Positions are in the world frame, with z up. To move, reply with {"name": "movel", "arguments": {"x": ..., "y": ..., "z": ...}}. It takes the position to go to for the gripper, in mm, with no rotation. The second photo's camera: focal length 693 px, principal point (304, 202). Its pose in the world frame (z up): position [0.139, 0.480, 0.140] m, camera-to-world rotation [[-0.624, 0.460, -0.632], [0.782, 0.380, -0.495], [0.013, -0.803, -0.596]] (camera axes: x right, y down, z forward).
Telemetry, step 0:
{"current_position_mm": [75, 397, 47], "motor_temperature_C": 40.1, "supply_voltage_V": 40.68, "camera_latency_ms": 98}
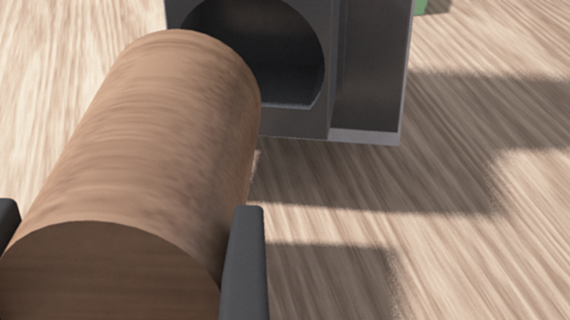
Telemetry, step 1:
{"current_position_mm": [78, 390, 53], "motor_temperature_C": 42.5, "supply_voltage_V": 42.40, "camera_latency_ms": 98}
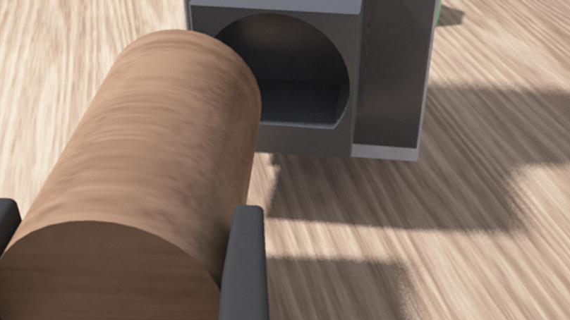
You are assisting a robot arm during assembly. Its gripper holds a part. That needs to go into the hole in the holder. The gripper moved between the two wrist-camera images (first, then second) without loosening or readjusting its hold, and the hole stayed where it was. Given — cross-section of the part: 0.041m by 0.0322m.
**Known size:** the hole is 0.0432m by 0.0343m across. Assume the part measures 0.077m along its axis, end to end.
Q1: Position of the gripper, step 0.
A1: [75, 397, 47]

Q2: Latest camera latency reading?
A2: 98 ms

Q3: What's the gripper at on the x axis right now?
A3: 78
